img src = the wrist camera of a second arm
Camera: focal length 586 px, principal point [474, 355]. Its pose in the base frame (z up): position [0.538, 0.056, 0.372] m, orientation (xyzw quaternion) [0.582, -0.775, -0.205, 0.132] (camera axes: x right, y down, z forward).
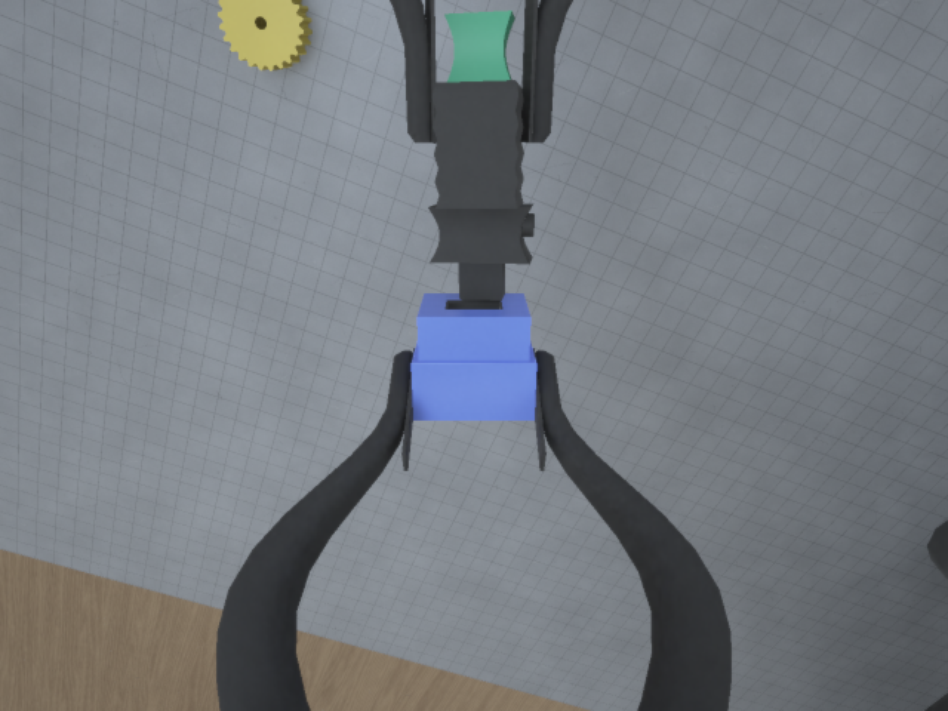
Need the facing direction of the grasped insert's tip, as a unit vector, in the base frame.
[-0.95, 0.27, 0.16]
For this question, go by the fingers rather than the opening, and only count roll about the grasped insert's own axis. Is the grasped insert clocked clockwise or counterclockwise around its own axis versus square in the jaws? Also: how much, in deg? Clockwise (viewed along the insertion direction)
clockwise, 23 degrees
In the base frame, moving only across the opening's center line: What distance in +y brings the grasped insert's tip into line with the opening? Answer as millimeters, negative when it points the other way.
2
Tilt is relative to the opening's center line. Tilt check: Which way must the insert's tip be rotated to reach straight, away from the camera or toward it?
The tip must be rotated 2° away from the camera.
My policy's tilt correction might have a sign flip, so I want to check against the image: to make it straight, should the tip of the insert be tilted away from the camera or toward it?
The tip should be tilted away from the camera.
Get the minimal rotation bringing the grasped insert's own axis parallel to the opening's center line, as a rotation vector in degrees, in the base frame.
[-1, -2, -1]
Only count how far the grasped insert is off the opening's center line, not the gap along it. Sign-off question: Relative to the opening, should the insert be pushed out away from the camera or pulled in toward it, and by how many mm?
In toward the camera, 5 mm
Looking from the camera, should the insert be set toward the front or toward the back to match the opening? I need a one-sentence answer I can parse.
It should be set toward the front.
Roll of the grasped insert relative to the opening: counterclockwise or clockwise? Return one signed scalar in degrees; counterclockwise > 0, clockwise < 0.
-9
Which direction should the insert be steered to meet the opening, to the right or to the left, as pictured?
It should be steered to the left.
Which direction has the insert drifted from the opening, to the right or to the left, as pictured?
It has drifted to the right.
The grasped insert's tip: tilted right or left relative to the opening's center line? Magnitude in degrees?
right, 1 degree
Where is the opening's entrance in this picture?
[474, 304]
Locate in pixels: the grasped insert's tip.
[482, 297]
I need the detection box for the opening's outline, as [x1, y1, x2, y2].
[447, 300, 500, 308]
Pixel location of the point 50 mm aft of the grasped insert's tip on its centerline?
[480, 62]
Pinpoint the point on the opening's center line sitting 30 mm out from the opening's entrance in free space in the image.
[474, 166]
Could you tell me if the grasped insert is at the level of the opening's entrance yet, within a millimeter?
yes
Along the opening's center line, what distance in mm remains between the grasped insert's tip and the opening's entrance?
0 mm
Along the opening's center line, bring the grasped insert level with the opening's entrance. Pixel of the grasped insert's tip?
[482, 298]
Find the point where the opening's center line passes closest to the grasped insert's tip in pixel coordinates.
[474, 303]
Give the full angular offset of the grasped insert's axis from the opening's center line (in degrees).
2 degrees
